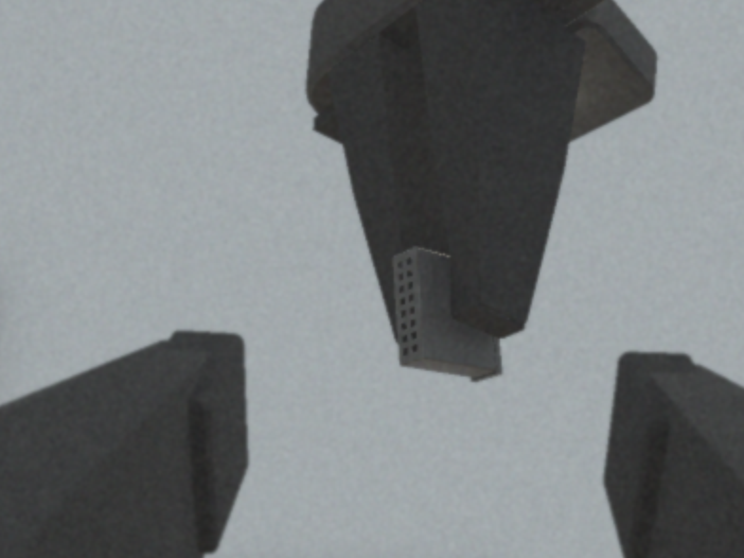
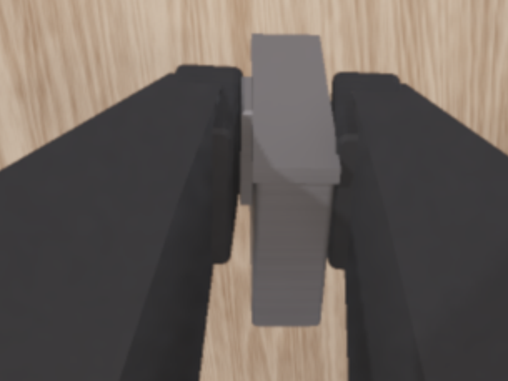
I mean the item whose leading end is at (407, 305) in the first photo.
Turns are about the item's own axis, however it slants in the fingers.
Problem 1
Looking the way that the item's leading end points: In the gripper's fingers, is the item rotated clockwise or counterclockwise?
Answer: Counterclockwise

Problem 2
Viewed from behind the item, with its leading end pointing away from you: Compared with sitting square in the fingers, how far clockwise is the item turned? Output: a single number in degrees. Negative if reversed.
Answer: -4

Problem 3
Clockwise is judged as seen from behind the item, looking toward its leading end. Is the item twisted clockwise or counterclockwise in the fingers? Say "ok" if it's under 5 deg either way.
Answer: ok

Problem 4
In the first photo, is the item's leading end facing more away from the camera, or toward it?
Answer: Toward

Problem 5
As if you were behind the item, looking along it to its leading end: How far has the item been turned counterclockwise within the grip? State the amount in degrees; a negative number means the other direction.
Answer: 4
